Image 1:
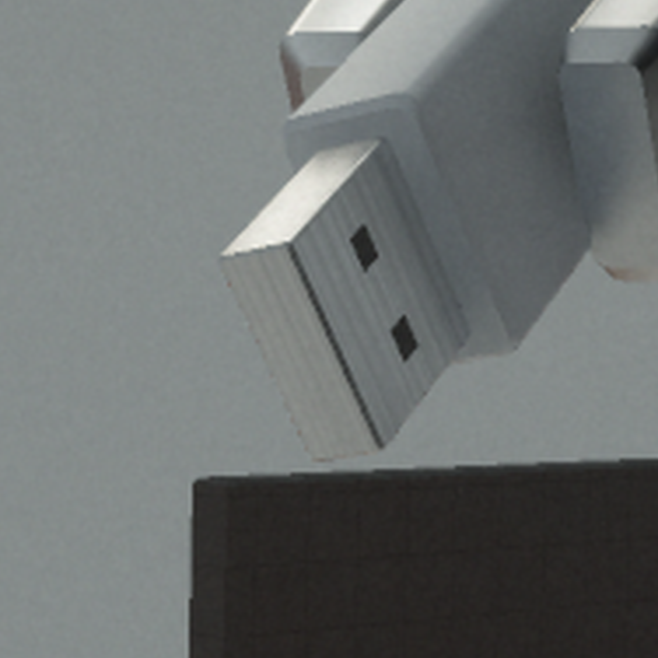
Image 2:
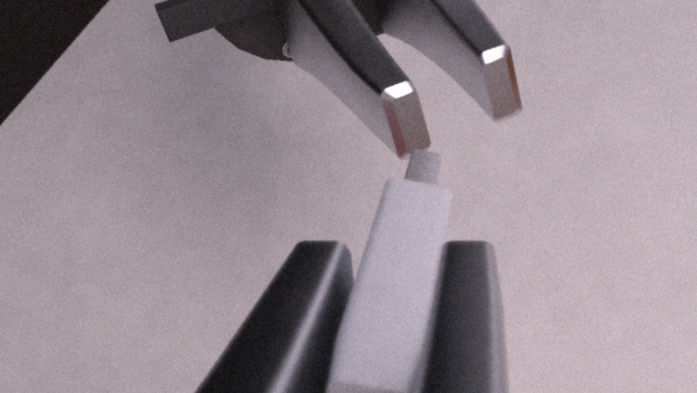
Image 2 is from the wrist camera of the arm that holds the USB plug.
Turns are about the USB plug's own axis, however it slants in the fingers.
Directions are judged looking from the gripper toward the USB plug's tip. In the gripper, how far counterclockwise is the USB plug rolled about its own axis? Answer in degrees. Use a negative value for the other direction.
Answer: -12
